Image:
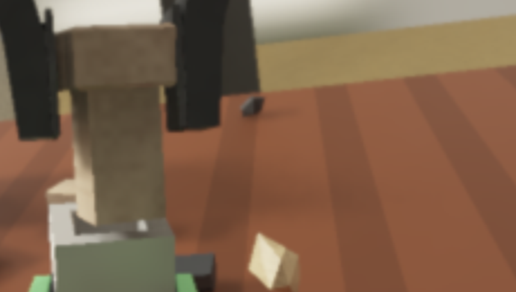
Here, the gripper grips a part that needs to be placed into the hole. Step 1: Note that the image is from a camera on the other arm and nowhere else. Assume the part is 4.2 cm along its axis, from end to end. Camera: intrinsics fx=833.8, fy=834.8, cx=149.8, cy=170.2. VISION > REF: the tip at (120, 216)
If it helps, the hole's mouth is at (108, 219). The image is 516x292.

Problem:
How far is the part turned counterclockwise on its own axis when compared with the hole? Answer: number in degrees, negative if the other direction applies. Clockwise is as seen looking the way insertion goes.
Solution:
10.2
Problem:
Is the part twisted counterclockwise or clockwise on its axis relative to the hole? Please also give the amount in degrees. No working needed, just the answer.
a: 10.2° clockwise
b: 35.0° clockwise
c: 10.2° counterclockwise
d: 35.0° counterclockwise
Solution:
c
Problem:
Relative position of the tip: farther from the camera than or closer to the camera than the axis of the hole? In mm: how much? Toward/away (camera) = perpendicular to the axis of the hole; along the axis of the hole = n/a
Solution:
7 mm closer
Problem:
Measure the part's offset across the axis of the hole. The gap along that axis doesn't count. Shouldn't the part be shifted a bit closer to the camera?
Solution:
No
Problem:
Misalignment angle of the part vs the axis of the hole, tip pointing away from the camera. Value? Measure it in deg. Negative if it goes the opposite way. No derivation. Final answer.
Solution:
-11.3
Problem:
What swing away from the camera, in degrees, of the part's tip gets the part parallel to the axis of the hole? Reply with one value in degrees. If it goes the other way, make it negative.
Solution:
11.3
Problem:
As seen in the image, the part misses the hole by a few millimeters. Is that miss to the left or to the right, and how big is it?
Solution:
To the right, 3 mm
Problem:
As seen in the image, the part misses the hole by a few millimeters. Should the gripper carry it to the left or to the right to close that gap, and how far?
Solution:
To the left, 3 mm
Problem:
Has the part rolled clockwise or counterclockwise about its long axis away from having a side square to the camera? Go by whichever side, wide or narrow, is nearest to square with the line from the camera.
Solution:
Counterclockwise
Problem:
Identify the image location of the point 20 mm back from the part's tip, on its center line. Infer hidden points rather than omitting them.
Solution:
(115, 127)
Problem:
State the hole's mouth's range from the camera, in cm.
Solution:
19.5 cm
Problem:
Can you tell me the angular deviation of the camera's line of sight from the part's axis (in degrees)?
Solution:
80.9
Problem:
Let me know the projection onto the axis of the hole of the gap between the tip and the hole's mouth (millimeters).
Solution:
3
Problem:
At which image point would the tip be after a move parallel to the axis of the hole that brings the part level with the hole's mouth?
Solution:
(121, 230)
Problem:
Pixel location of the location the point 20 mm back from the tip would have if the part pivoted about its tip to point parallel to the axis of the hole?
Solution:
(117, 130)
